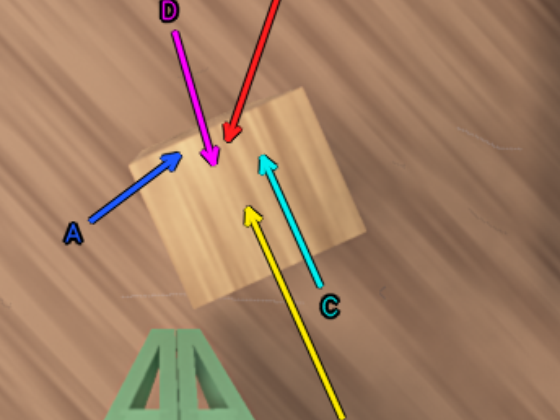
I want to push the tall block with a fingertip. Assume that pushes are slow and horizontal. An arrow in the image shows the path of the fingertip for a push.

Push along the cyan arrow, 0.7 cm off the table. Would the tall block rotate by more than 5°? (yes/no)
yes
